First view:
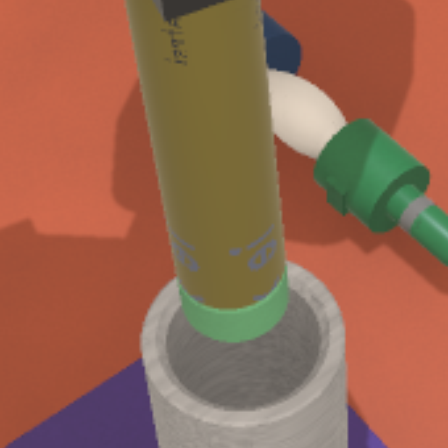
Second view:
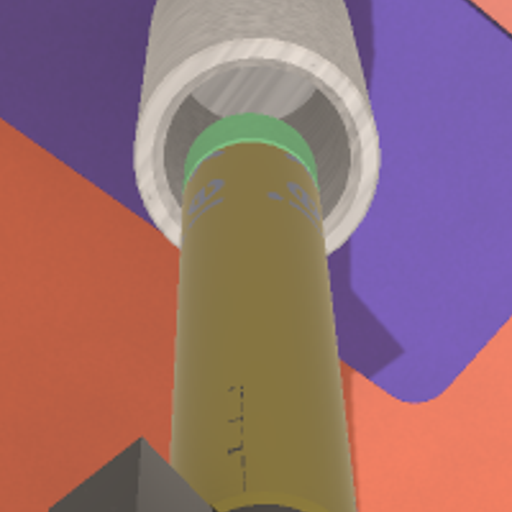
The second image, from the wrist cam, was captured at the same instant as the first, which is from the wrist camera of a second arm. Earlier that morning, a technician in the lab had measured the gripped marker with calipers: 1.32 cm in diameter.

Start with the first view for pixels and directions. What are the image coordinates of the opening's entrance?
(242, 335)

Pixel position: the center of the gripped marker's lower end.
(235, 298)

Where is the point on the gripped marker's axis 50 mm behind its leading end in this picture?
(200, 50)

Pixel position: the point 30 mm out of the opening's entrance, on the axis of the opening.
(228, 194)

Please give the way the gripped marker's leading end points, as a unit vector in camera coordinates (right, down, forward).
[0.04, 0.53, 0.85]

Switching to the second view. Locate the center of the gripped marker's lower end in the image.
(250, 173)

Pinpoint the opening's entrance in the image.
(257, 162)

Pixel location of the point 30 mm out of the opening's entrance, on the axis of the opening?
(263, 272)

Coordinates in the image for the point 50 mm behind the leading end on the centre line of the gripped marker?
(258, 419)

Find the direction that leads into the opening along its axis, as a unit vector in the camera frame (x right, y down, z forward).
[-0.07, -0.51, 0.86]

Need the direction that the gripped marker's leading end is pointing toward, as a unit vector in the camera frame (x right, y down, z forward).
[-0.06, -0.55, 0.83]

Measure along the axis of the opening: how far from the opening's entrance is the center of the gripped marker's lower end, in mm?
6.5 mm

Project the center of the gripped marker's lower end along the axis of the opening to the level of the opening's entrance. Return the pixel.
(249, 152)

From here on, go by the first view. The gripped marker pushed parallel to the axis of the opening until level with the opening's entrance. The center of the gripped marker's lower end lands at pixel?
(238, 327)

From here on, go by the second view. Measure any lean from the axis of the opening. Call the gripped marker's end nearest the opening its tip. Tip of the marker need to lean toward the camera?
No

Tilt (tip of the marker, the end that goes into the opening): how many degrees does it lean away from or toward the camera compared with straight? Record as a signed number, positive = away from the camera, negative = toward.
-3°

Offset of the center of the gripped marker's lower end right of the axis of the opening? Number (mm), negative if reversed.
-0.8

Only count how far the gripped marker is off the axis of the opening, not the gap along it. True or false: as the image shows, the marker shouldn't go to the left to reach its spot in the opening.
True

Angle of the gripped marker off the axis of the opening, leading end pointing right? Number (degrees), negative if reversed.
0

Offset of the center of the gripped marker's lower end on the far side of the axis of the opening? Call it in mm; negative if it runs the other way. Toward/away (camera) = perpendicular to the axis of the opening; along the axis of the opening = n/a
-1.1

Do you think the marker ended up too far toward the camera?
Yes
